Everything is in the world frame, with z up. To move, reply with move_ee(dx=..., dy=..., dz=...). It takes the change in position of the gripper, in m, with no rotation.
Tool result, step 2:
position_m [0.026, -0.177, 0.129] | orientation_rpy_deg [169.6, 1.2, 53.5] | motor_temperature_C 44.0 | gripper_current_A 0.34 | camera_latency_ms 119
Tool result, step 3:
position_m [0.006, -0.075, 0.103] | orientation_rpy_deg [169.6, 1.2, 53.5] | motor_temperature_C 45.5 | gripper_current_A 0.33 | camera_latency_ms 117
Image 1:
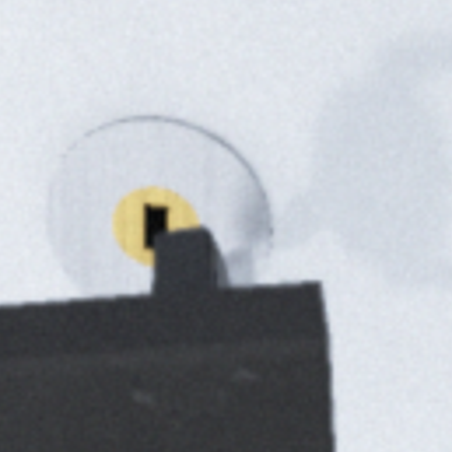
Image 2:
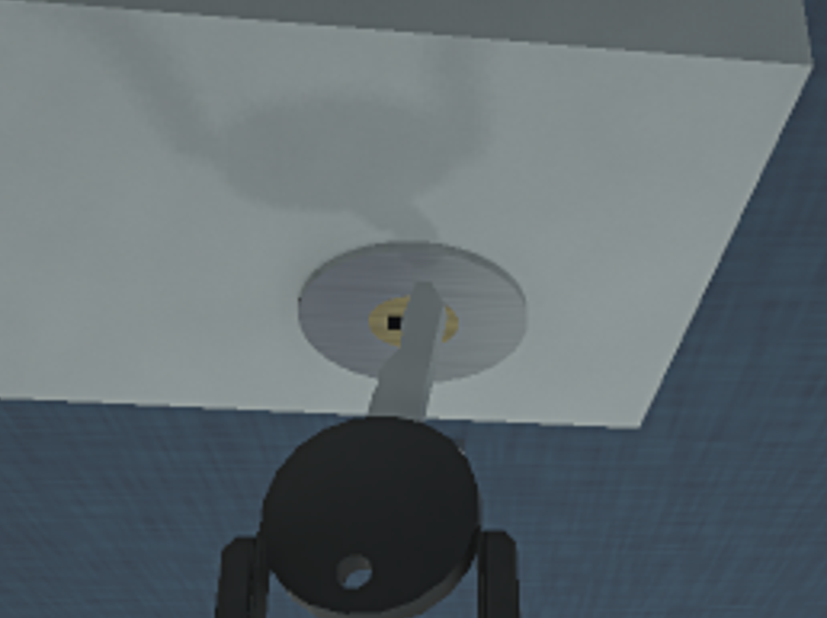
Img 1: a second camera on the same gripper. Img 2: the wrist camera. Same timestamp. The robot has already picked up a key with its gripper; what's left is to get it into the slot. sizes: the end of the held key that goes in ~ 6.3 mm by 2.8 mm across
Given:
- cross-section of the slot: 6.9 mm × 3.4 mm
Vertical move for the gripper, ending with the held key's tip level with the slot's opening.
move_ee(dx=0.000, dy=0.000, dz=-0.003)
